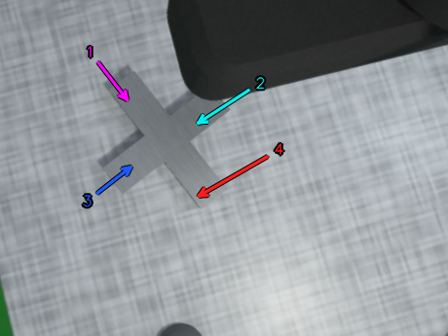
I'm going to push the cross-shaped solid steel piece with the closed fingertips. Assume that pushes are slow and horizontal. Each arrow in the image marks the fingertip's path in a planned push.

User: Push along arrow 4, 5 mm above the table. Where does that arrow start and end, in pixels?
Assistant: From (267, 156) to (199, 195)

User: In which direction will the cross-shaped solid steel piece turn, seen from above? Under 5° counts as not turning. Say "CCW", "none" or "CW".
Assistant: CW
